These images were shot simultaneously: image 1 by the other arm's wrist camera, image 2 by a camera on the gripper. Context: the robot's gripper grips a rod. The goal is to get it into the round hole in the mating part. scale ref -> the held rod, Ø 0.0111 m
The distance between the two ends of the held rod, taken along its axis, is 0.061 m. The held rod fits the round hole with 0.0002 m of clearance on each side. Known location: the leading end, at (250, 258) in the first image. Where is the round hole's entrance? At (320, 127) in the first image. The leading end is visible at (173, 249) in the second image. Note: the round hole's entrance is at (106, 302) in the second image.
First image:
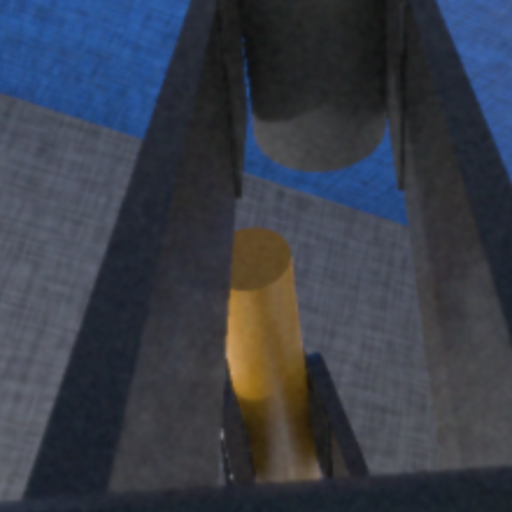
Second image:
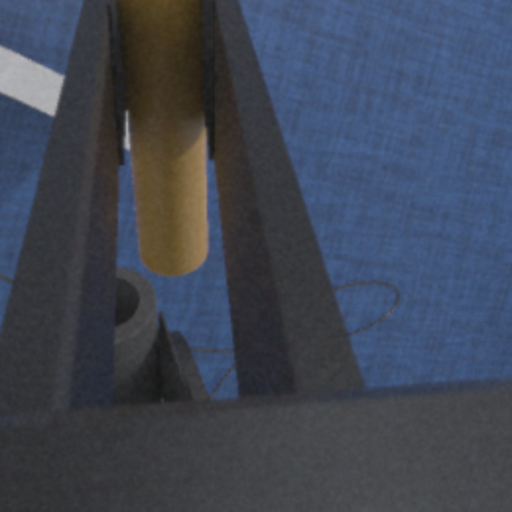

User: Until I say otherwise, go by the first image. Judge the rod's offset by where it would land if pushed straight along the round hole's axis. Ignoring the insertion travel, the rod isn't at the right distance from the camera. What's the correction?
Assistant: Move it farther from the camera.
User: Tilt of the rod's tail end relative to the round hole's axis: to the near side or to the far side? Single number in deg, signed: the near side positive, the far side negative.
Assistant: 1
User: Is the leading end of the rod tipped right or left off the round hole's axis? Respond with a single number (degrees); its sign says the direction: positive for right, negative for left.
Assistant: -1
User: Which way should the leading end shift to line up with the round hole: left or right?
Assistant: right
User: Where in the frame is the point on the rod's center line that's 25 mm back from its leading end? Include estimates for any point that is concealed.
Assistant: (268, 368)
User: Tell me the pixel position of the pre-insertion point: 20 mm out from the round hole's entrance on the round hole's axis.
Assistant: (326, 229)
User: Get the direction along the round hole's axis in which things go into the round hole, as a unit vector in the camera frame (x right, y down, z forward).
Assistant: [0.00, -0.79, -0.61]
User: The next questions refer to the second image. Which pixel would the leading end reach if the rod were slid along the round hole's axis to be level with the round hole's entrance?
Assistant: (176, 317)
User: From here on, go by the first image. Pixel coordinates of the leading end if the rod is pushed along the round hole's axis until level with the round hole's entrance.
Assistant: (238, 172)
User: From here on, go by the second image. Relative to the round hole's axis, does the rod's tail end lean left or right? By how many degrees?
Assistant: 1° left
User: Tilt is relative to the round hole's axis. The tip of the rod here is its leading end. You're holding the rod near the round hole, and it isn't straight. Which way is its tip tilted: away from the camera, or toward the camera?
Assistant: away
